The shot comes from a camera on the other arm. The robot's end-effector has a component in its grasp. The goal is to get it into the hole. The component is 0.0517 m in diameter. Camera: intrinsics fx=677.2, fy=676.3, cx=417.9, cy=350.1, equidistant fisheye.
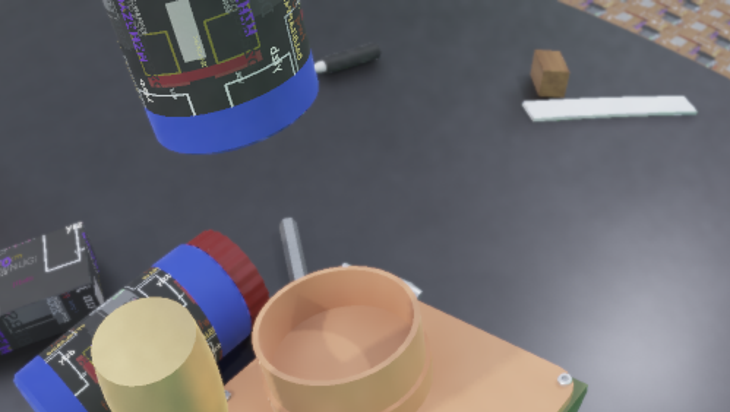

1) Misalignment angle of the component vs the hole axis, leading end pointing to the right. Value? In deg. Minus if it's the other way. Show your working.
Leading end at (237, 109)
30 mm back along its center line: (210, 22)
If it were straight, that would be at (213, 19)
The difference has a component of 3.4 px to the left
At about 3.53 px/mm, that's 3.4 / 3.53 = 1.0 mm
Its tail end leans asin(1.0 / 30) = 2° that way, so its leading end points to the right
Answer: 2
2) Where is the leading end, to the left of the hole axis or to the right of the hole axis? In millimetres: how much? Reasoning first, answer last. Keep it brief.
Leading end at (237, 109), hole at (334, 320)
Gap along the axis ≈ 89.2 mm
Pushed straight in, it lands at (299, 320)
Its miss has a component of 33.7 px to the left
Scale that way ≈ 2.63 px/mm
Offset = 33.7 / 2.63 = 12.8 mm
Answer: left, 12.8 mm
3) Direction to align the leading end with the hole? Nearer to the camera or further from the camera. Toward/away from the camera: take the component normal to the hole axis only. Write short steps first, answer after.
Leading end at (237, 109), hole at (334, 320)
Gap along the axis ≈ 89.2 mm
Pushed straight in, it lands at (299, 320)
Its miss has a component of 10.5 px further from the camera
Scale that way ≈ 1.74 px/mm
Offset = 10.5 / 1.74 = 6.0 mm
Answer: nearer
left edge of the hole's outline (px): (258, 343)
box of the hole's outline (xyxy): [258, 270, 413, 380]
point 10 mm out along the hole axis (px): (329, 301)
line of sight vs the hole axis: 48 deg
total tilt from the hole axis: 5 deg
